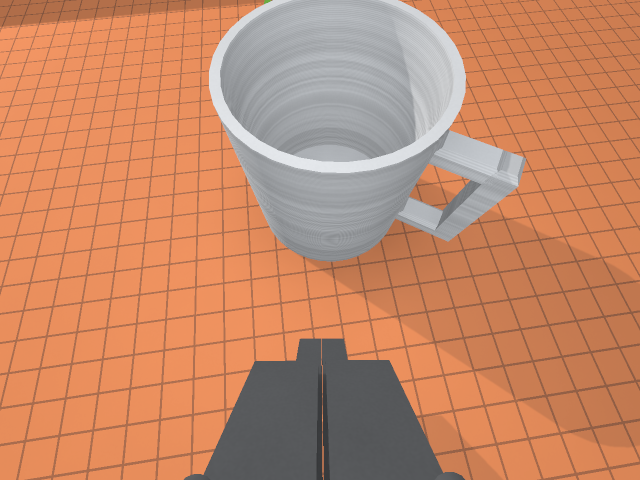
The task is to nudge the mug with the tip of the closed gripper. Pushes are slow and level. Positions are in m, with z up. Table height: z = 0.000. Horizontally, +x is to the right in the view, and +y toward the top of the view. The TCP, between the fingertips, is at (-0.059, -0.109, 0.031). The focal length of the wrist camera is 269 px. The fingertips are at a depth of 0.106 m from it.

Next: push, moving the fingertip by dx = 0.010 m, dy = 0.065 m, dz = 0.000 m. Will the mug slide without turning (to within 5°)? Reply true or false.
true

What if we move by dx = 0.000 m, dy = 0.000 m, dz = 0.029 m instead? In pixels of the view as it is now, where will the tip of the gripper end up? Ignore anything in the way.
(321, 355)
